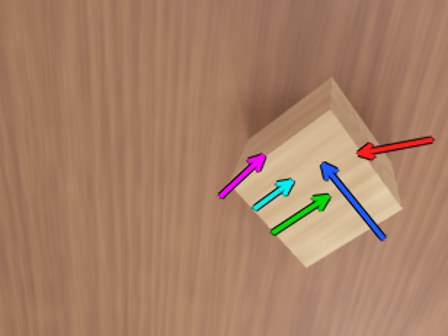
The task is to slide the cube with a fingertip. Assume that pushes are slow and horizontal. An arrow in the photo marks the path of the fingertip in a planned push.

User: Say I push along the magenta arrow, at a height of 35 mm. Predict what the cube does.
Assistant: It slides, and turns clockwise by about 25° (seen from above).
